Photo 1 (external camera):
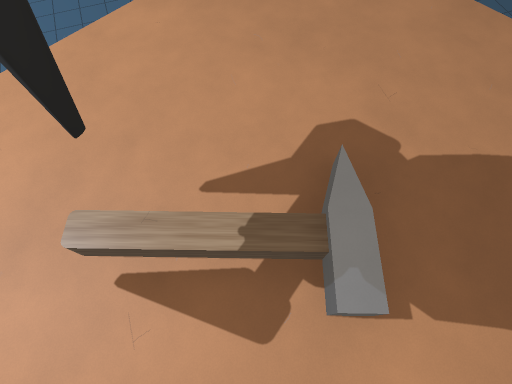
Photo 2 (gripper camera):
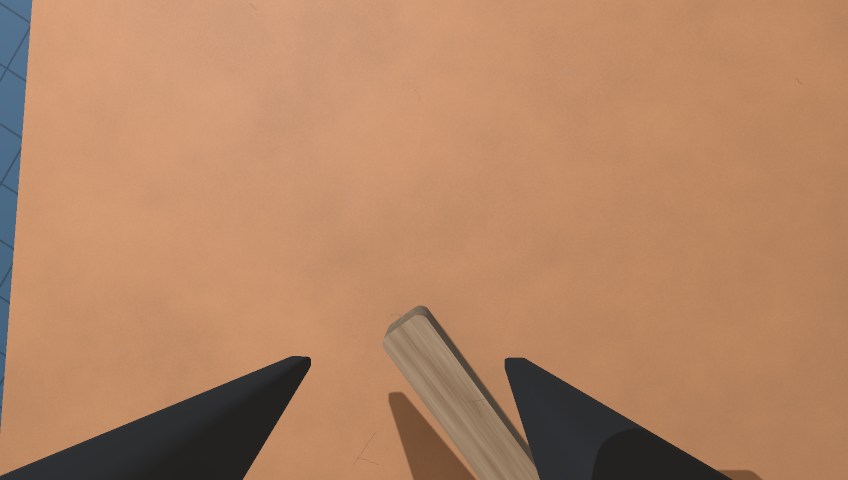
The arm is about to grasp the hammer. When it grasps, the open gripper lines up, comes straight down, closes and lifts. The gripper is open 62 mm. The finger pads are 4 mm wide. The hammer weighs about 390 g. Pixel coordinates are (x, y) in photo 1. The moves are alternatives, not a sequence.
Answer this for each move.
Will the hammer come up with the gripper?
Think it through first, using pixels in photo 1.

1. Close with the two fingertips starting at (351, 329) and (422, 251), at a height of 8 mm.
Way in: clear.
The fingers overlap it by 17 mm from their tips.
They meet a corner or a slope.
That's too steep for friction to hold.
Answer: No.

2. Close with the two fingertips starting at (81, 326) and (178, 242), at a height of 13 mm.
Way in: a finger hits the hammer at (177, 241).
Answer: No.
